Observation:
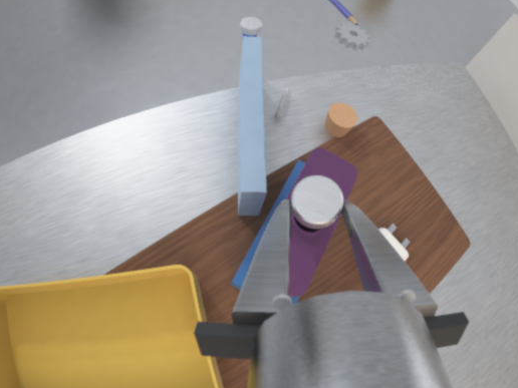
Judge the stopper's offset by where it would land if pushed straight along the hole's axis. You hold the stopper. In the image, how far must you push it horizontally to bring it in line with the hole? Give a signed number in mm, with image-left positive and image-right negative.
+2 mm
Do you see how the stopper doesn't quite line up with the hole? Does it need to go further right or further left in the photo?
It needs to go further left.
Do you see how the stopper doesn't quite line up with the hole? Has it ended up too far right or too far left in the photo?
It's ended up too far right.
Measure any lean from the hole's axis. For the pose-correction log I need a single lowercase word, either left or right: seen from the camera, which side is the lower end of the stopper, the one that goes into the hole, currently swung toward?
right
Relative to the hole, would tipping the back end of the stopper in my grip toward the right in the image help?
Yes
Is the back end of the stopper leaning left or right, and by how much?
Left, 12°
